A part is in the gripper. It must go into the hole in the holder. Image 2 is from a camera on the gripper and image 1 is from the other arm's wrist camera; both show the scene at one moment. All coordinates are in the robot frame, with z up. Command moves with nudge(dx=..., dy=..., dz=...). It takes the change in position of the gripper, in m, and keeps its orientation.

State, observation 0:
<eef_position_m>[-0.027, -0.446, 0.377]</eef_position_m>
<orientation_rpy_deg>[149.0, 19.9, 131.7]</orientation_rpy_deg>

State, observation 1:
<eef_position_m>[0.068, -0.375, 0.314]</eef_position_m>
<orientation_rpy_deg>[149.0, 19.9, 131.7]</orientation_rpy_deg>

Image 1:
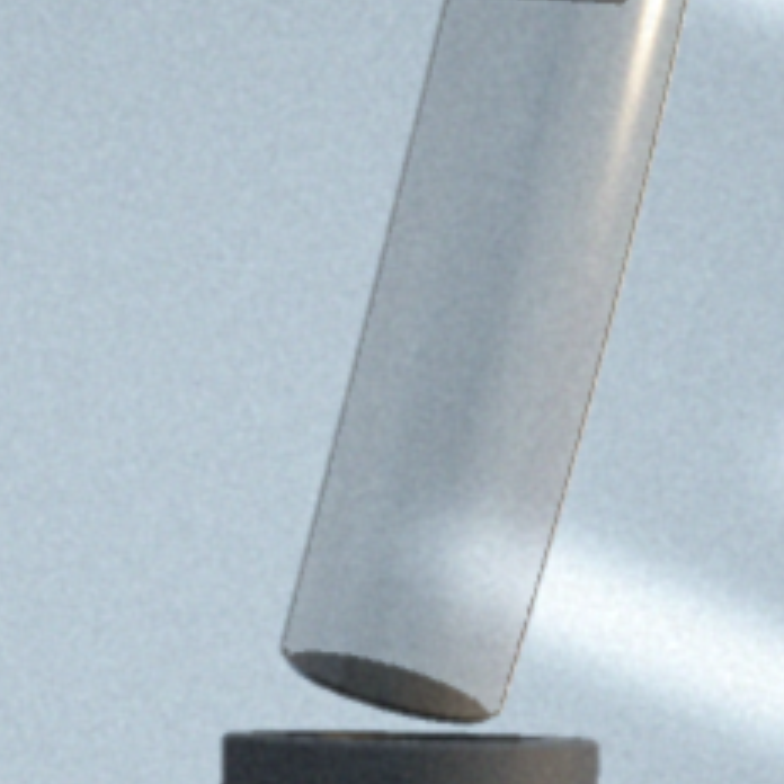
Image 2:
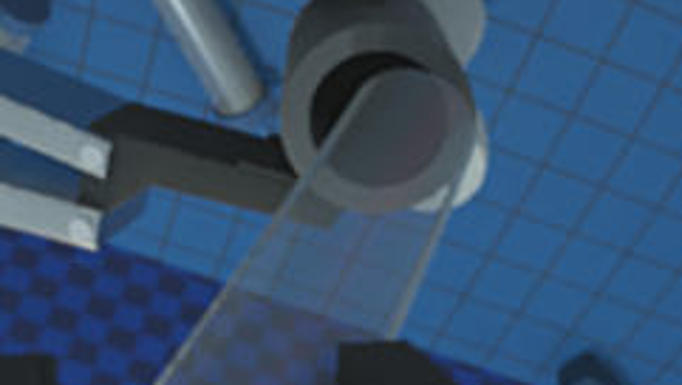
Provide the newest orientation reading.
[149.0, 19.9, 131.7]

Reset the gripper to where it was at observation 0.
nudge(dx=-0.095, dy=-0.071, dz=0.063)
